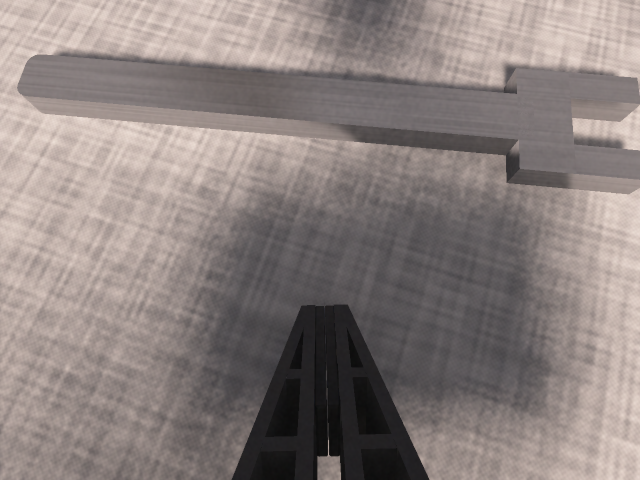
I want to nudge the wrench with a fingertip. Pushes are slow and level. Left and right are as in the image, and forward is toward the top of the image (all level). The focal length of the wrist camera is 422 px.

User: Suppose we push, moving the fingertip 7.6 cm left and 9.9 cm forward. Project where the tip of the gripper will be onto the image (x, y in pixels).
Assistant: (106, 39)

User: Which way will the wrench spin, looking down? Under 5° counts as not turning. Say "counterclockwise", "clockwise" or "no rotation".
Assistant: clockwise
